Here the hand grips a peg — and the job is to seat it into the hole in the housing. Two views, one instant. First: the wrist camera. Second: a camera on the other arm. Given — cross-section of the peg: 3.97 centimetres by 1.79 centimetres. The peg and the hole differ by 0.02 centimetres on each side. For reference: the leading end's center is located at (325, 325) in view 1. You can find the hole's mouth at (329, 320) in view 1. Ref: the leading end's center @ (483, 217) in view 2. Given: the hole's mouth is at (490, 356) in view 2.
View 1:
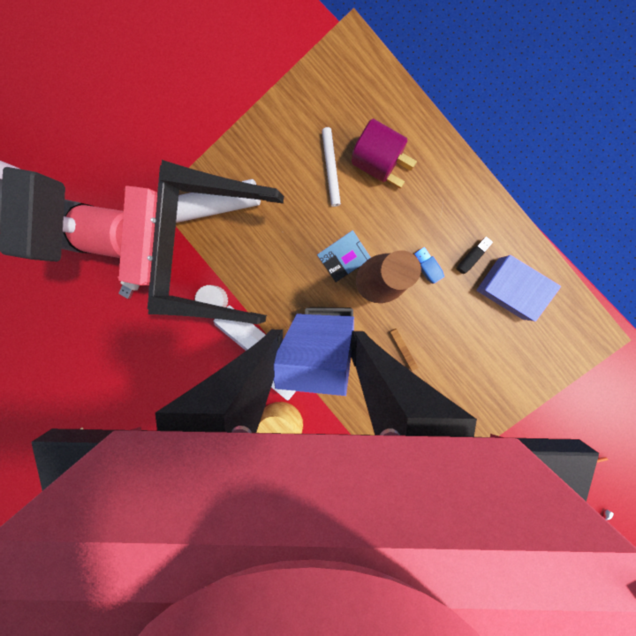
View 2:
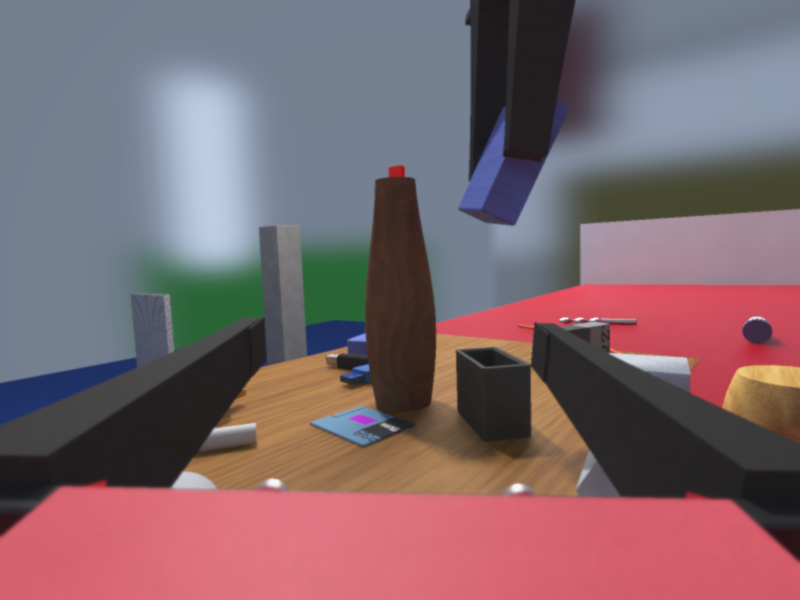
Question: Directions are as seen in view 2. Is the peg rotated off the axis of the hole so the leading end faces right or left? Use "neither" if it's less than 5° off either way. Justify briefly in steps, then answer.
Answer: Leading end at (483, 217)
30 mm back along its center line: (510, 160)
If it were straight, that would be at (482, 155)
The difference has a component of 27.5 px right
At about 2.1 px/mm, that's 27.5 / 2.1 = 13.1 mm
Its back end leans asin(13.1 / 30) = 26° that way, so its leading end points left
So: Left
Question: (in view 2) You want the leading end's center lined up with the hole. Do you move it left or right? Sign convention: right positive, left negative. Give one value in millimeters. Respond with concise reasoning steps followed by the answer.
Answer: Leading end at (483, 217), hole at (490, 356)
Gap along the axis ≈ 69.7 mm
Pushed straight in, it lands at (486, 356)
Its miss has a component of 3.5 px left
Scale that way ≈ 2.0 px/mm
Offset = 3.5 / 2.0 = 1.8 mm
So: 1.8
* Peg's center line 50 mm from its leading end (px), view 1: (311, 372)
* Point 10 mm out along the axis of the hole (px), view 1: (328, 321)
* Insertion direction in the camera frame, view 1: [0.07, -0.07, 0.99]
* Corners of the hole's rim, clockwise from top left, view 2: (461, 350), (493, 347), (523, 363), (486, 366)
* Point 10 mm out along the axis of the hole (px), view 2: (489, 336)
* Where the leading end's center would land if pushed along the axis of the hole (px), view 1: (329, 318)
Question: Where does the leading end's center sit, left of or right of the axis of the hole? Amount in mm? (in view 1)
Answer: 0.0 mm
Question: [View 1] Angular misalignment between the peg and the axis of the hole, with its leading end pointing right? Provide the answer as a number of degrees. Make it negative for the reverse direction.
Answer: 7
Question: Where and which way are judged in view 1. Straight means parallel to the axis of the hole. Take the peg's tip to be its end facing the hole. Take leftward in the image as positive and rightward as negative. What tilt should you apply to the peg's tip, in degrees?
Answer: 7°
